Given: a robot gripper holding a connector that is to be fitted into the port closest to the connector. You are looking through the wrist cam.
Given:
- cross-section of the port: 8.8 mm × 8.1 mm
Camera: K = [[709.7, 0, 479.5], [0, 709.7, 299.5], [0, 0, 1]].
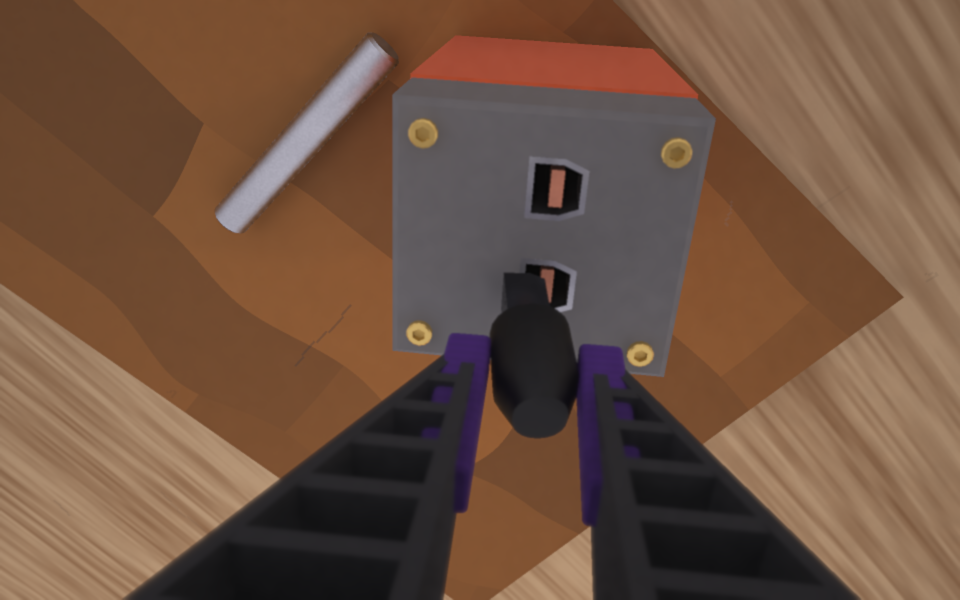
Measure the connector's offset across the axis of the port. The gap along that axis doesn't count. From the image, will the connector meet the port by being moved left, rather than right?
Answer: No

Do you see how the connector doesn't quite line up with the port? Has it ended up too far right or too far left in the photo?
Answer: It's ended up too far left.

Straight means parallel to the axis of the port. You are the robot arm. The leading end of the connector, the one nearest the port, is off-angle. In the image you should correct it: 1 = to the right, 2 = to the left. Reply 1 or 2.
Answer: 1

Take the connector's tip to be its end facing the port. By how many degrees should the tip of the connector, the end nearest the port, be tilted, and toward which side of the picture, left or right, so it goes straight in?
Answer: 7.6° to the right

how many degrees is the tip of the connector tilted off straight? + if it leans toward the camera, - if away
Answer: +12.0°

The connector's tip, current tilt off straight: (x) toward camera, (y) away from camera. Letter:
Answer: x
